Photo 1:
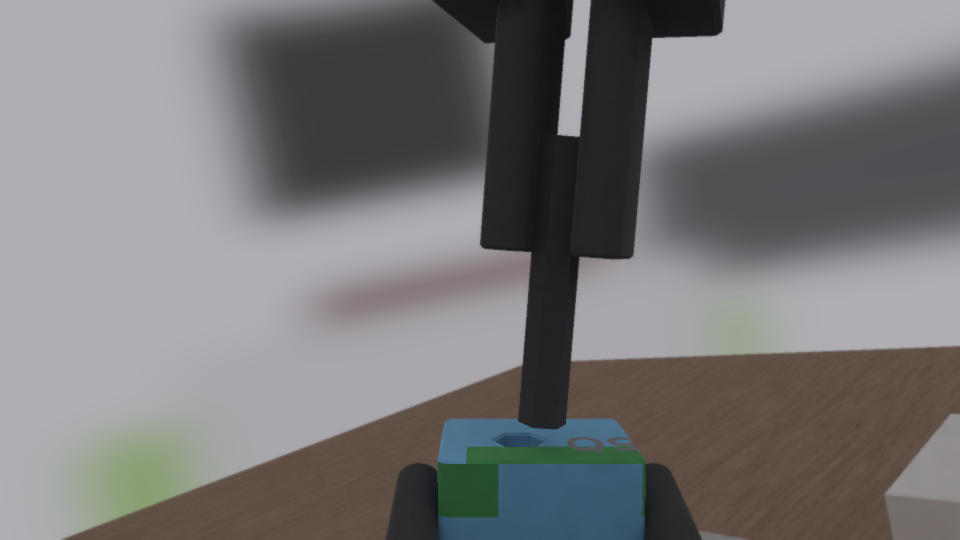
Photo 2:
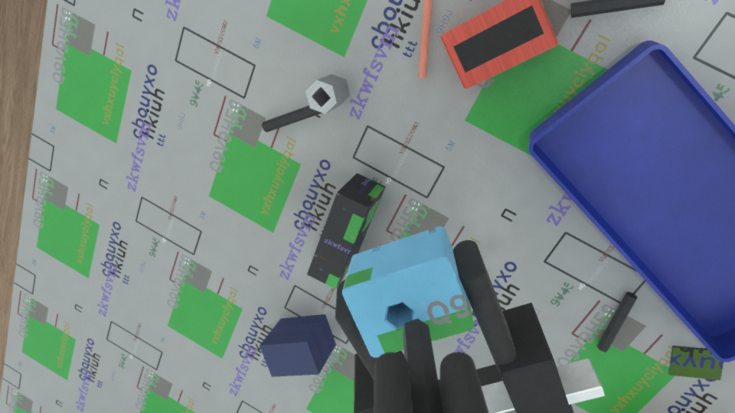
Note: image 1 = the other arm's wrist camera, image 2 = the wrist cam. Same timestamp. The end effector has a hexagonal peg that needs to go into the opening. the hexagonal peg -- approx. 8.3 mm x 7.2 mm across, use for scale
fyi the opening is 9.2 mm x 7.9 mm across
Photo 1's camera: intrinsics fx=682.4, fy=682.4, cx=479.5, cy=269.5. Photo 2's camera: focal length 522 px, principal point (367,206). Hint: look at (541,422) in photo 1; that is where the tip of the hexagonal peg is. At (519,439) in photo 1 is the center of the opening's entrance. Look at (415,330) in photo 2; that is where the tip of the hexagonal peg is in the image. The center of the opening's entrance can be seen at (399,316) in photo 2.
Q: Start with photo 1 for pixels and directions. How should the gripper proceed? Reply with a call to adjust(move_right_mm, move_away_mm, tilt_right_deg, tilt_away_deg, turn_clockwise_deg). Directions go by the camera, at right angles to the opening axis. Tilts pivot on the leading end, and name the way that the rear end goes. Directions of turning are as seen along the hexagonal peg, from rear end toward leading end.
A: adjust(-4.0, 3.5, -4, 0, 2)
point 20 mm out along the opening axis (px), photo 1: (519,328)
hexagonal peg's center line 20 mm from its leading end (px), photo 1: (551,308)
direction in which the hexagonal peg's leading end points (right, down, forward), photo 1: [-0.07, 1.00, 0.05]
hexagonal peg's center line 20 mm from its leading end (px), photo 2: (420,371)
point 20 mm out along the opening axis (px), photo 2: (397,355)
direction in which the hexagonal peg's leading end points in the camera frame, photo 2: [0.02, -0.31, 0.95]
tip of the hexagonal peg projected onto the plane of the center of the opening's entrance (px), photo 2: (415,323)
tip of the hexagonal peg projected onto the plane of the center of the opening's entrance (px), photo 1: (541,445)

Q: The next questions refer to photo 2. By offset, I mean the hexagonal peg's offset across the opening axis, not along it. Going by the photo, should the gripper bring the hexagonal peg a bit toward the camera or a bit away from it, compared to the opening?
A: A bit toward the camera, 2.1 mm.

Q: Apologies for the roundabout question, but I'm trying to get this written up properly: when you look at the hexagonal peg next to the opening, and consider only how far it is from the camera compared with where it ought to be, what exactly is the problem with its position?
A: It's too far from the camera
